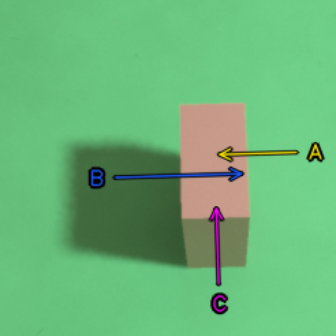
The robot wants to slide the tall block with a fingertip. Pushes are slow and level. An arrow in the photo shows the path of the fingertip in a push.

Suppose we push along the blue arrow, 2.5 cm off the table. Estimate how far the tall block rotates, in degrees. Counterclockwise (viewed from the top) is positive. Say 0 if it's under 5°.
-60
